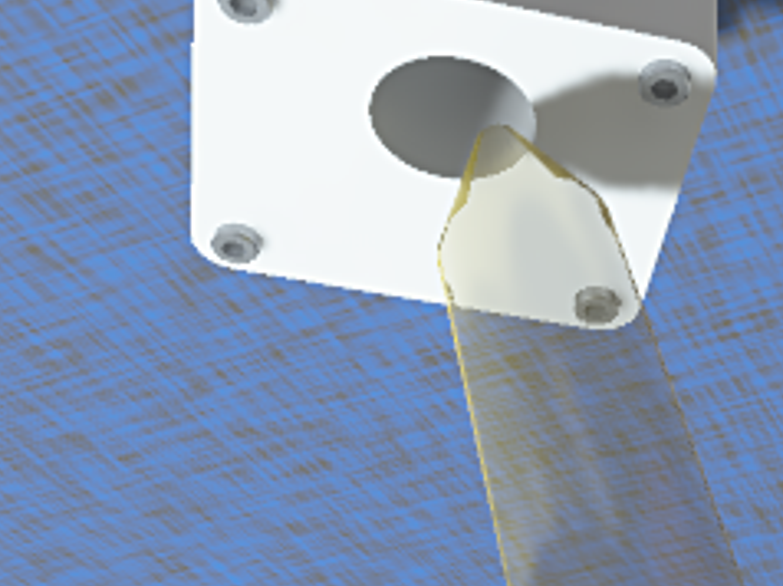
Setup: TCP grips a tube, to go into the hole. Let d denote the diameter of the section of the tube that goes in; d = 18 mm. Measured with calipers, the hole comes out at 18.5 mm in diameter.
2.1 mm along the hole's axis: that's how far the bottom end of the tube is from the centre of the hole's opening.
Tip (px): (496, 139)
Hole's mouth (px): (453, 120)
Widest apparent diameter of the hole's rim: 168 px
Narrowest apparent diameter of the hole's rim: 121 px
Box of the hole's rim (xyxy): [369, 56, 536, 179]
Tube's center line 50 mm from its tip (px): (609, 530)
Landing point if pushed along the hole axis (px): (499, 127)

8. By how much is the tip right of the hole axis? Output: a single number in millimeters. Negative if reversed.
5.1

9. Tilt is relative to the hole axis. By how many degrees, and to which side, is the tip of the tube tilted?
17.8° to the left

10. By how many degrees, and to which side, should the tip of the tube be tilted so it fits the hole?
17.8° to the right
